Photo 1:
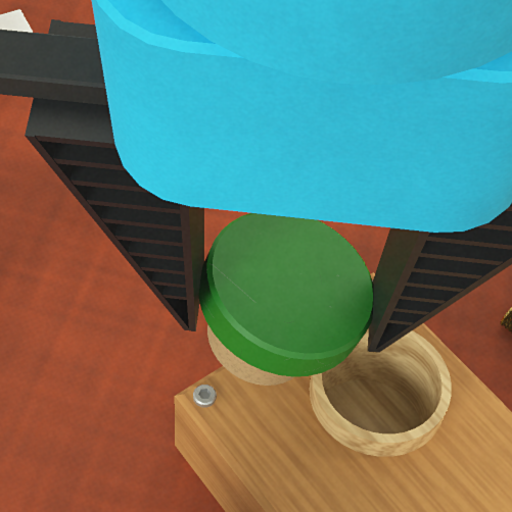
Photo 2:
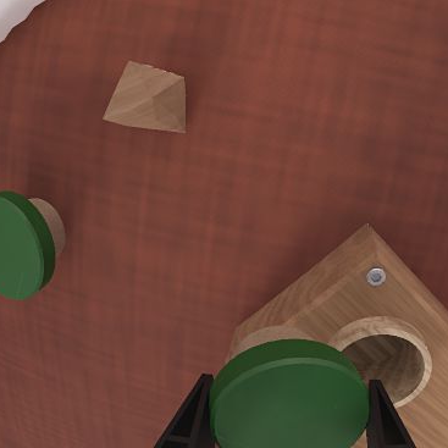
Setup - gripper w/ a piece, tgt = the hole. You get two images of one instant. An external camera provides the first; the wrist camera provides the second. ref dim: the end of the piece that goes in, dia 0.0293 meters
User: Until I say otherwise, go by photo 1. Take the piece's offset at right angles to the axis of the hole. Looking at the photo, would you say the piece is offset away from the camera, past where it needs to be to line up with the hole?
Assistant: Yes
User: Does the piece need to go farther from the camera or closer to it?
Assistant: Closer to the camera, by 2 mm.
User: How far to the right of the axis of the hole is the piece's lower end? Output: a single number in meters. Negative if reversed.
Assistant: -0.032
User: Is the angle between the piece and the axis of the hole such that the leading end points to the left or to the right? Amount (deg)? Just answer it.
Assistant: Left, 13°
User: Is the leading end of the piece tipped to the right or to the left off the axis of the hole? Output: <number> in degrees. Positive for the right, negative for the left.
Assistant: -13
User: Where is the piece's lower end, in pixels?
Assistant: (259, 337)
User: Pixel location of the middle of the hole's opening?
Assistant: (381, 379)
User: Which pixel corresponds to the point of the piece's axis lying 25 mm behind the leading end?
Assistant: (290, 284)
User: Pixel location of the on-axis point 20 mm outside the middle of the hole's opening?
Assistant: (394, 336)
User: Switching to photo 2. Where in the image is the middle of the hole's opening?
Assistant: (378, 373)
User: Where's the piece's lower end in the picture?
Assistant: (276, 363)
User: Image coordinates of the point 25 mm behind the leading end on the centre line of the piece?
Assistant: (291, 418)
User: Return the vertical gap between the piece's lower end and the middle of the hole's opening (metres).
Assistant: 0.003 m
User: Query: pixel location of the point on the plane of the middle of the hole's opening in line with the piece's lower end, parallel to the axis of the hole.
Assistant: (277, 357)
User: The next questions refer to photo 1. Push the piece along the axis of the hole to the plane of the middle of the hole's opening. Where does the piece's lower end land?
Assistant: (258, 344)
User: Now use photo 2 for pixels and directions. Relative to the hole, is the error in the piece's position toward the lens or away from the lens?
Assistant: Toward the lens
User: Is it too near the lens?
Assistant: Yes
